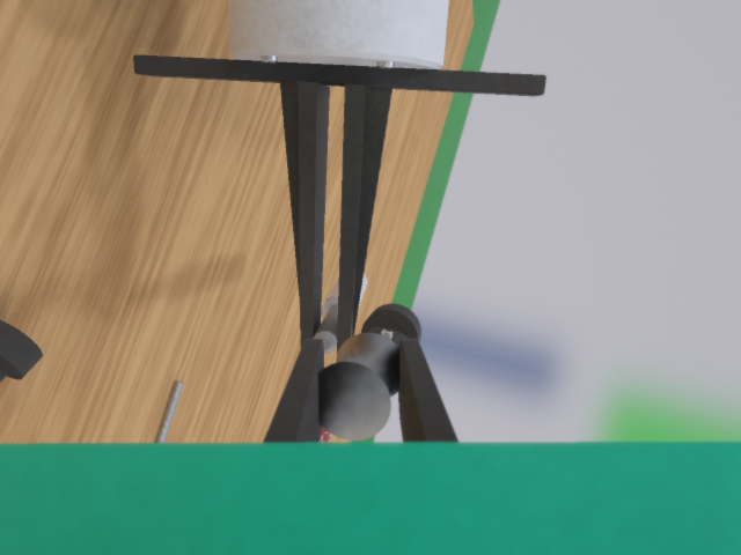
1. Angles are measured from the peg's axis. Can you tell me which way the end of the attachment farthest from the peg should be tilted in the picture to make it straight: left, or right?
Right
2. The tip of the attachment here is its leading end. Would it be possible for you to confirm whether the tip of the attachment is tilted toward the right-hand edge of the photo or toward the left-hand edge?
It is tilted toward the right-hand edge.
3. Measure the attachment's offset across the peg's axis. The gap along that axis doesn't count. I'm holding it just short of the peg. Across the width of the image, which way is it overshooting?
To the right.
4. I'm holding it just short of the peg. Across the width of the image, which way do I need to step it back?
To the left.
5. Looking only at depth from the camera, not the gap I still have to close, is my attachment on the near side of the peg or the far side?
It's on the near side.
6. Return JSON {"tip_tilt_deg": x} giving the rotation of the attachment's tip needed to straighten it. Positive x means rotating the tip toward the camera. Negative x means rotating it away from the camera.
{"tip_tilt_deg": -3}
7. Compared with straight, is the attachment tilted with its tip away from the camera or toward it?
It's tilted with its tip toward the camera.
